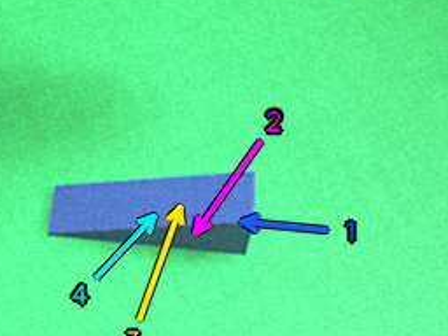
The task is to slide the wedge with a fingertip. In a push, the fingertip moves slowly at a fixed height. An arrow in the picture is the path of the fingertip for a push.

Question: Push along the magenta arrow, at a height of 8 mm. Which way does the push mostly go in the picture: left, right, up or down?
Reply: down

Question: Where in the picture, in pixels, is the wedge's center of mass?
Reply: (177, 212)

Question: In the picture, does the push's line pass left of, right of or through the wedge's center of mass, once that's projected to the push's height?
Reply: Right of it

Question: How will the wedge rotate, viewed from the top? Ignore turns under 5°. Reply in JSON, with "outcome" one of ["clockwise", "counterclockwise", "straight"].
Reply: {"outcome": "clockwise"}
